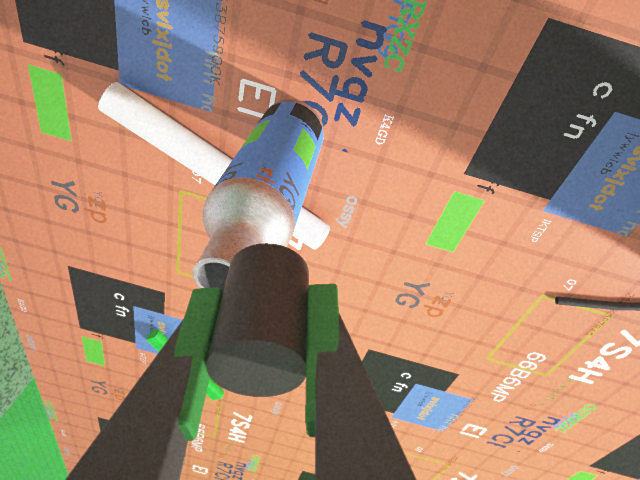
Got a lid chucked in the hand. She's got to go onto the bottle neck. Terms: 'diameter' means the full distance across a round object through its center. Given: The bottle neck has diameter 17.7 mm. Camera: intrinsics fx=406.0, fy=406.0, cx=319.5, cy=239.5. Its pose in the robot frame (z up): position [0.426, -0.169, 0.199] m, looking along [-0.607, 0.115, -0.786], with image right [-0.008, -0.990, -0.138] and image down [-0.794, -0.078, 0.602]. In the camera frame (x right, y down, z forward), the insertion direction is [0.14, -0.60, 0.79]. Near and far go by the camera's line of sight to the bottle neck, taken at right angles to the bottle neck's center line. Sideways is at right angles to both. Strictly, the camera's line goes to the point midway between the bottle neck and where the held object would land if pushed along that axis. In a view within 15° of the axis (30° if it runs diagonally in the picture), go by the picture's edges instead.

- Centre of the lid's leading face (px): (269, 272)
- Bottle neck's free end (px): (219, 280)
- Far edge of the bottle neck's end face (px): (213, 297)
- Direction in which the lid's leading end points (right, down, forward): [-0.01, -0.64, 0.77]
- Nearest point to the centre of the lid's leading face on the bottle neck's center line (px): (215, 288)
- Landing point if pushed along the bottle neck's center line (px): (272, 264)
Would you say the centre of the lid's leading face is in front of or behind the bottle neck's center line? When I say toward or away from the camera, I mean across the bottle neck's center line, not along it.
In front
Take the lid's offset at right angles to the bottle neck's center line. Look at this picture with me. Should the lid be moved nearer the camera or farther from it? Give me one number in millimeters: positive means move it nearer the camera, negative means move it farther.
-14.6 mm
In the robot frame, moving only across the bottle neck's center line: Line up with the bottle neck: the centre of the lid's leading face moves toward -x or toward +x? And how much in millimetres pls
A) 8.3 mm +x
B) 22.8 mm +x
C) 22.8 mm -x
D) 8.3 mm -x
D
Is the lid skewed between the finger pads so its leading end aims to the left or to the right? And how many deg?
0°
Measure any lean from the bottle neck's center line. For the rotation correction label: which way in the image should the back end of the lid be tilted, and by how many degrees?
Left, 9°
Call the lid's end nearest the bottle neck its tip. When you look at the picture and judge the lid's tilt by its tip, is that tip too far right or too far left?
The tip is too far left.
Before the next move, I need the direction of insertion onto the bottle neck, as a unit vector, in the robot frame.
[0.00, 0.00, -1.00]
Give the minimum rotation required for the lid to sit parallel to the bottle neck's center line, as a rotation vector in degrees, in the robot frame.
[-8, 2, 0]
